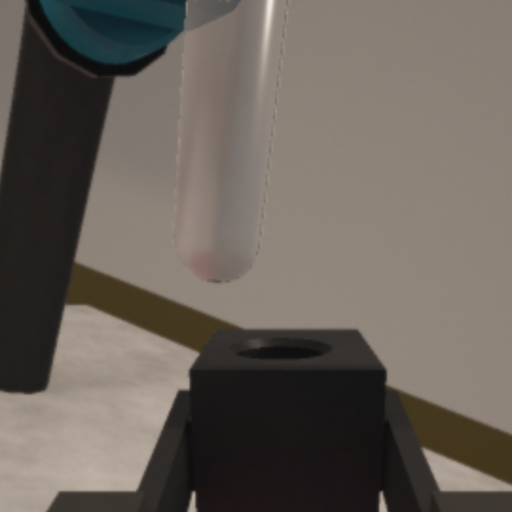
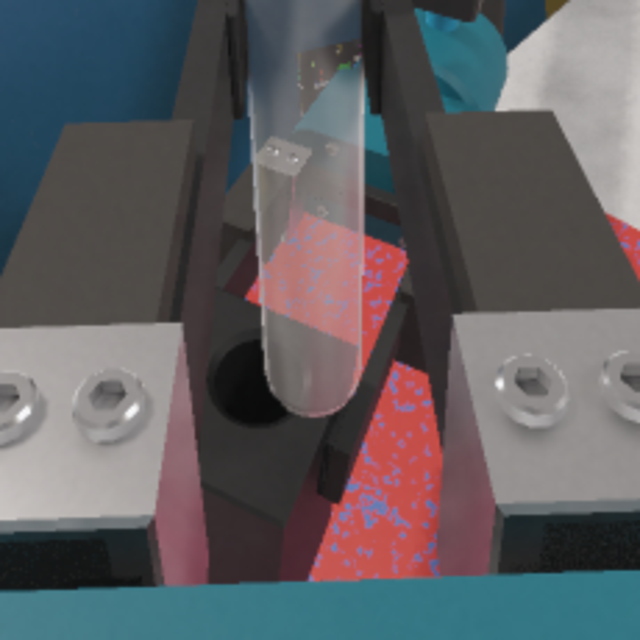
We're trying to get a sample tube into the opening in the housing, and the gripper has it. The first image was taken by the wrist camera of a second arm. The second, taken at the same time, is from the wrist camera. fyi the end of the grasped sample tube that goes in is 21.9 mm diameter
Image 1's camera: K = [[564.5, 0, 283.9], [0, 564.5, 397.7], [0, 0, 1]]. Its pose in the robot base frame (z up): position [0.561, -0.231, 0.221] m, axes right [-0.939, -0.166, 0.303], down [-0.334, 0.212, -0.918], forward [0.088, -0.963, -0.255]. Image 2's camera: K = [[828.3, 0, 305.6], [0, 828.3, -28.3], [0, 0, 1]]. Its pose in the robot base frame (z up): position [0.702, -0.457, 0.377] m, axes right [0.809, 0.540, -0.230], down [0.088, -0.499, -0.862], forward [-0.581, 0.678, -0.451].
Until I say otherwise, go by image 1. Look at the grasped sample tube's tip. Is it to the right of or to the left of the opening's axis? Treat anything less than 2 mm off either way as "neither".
Left

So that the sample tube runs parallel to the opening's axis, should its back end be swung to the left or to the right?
Left

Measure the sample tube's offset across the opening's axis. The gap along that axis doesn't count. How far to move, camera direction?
9 mm toward the camera.

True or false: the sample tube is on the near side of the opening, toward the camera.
False

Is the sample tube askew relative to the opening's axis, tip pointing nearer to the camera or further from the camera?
Further

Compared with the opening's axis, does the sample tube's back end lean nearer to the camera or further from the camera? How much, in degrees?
7 degrees nearer

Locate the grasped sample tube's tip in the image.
[214, 281]

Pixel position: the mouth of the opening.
[280, 347]

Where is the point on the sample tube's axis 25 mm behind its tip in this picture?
[222, 179]

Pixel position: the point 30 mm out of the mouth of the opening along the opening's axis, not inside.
[279, 224]

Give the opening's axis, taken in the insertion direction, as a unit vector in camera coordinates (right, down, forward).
[0.00, 0.96, 0.29]

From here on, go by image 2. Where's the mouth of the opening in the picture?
[259, 376]

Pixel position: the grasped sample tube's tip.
[313, 395]

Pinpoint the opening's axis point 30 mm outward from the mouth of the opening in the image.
[263, 303]

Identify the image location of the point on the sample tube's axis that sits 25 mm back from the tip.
[311, 315]

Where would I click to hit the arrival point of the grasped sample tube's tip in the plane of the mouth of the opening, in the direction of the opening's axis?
[309, 431]

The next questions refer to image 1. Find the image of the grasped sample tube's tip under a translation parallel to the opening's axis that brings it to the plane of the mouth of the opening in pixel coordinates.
[216, 341]
